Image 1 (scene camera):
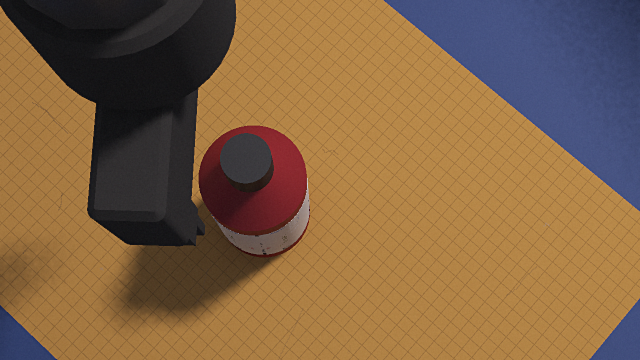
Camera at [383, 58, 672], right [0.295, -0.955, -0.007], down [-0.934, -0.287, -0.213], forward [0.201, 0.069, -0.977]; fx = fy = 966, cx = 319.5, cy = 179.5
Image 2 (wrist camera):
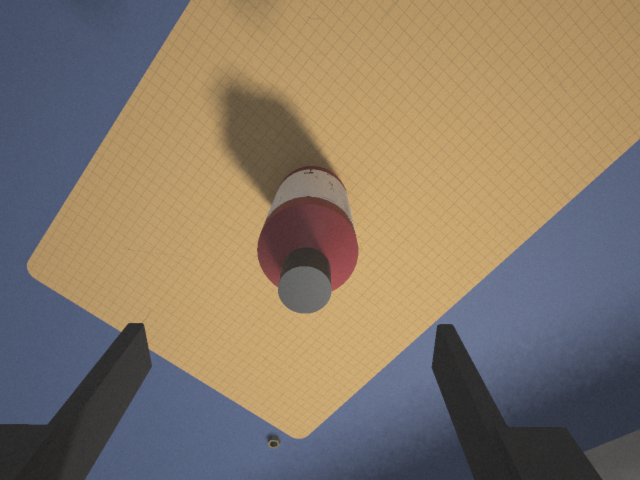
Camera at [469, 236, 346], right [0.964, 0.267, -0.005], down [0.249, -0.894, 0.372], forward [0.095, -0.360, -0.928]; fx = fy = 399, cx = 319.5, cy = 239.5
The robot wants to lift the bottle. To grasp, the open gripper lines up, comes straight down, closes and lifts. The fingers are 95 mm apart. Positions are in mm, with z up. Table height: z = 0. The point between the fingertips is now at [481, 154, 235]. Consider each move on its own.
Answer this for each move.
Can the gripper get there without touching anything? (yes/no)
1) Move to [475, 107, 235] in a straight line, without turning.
yes
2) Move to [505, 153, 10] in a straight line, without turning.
no
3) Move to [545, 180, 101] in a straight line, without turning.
no
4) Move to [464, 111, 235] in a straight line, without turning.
yes
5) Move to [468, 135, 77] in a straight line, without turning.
no
